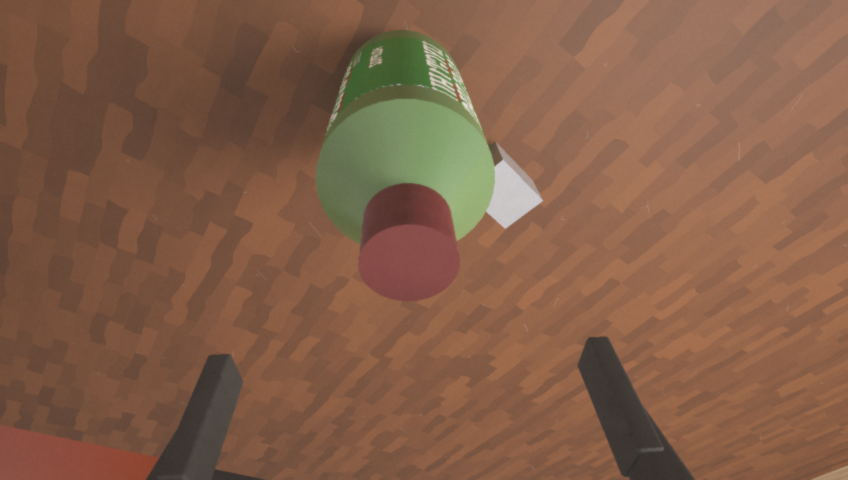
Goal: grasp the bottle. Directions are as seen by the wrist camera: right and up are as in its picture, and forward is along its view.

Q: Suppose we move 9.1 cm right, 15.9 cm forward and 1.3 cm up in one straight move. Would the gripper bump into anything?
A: No.
